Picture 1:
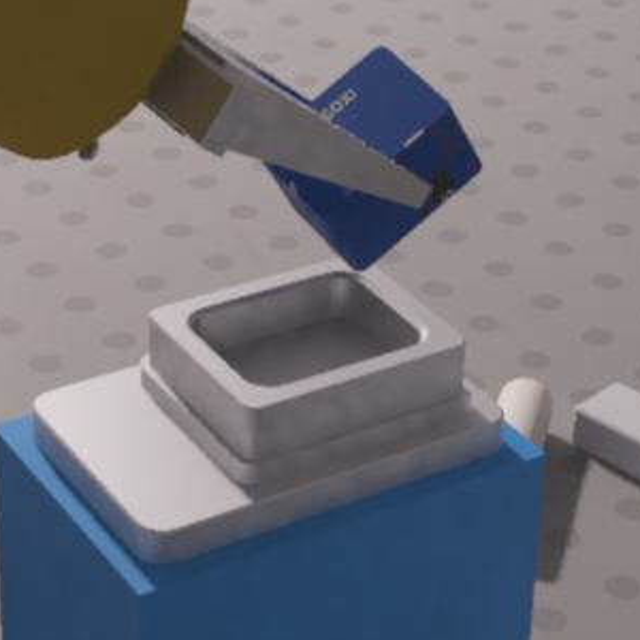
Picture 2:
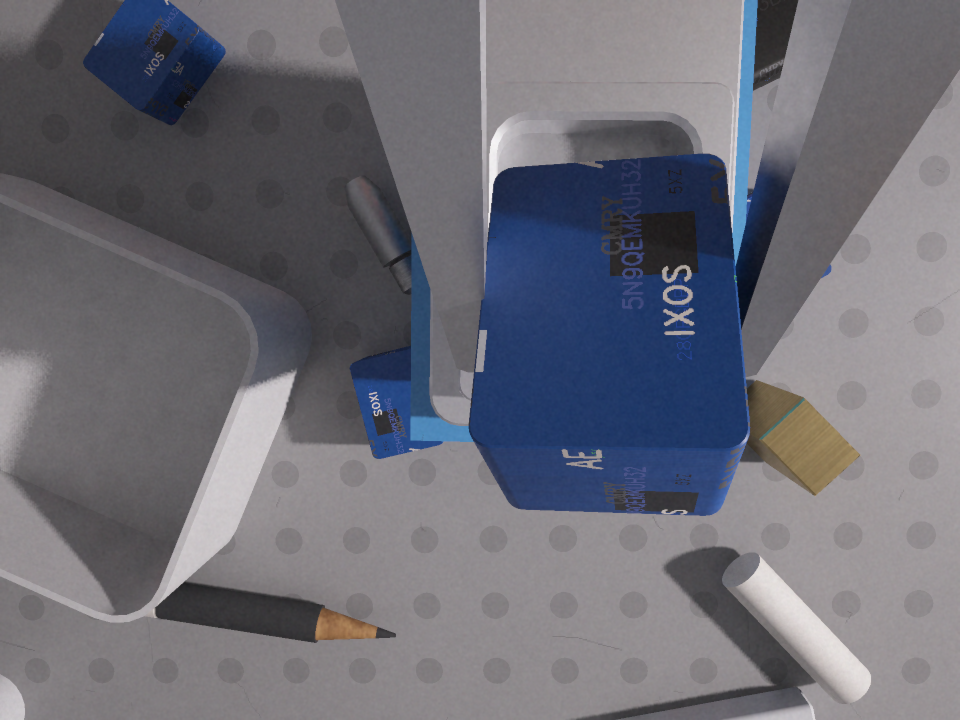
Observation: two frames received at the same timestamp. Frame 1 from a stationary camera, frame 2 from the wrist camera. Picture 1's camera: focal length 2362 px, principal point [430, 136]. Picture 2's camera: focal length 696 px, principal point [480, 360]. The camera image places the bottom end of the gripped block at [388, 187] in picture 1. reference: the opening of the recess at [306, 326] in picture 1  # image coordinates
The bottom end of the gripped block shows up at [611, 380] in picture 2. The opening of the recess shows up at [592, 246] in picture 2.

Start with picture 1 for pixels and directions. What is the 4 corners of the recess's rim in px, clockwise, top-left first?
[181, 316], [350, 268], [432, 336], [259, 389]
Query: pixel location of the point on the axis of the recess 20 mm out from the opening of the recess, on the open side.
[309, 248]
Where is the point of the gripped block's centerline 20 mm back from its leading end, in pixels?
[357, 137]
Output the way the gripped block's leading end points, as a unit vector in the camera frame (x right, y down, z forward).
[0.32, 0.56, 0.77]
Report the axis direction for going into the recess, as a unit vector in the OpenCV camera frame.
[-0.05, 0.90, 0.44]
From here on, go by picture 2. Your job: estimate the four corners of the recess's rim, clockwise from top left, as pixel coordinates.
[497, 117], [697, 118], [685, 372], [492, 368]
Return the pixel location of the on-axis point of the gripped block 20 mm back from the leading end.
[605, 305]
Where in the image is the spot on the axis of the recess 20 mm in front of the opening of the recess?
[607, 238]
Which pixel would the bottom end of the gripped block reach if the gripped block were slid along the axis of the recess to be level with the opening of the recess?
[588, 359]
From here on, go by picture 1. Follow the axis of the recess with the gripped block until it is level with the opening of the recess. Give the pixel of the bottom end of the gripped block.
[383, 304]
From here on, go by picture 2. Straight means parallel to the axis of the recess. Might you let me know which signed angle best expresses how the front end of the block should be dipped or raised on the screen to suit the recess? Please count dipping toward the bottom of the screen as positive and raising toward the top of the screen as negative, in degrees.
-32.8°
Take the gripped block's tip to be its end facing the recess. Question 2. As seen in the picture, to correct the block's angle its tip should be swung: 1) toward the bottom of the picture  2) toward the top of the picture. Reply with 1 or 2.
2
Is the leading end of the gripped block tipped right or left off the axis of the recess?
right
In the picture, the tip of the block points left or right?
right
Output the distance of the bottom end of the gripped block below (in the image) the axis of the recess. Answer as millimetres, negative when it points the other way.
20.3
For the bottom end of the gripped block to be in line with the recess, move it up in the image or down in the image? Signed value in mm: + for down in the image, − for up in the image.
-20.3
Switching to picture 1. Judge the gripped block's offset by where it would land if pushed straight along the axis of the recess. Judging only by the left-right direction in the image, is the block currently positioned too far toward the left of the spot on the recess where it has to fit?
No
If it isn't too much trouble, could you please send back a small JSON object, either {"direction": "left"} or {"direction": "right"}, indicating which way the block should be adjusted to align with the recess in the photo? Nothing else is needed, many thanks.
{"direction": "left"}
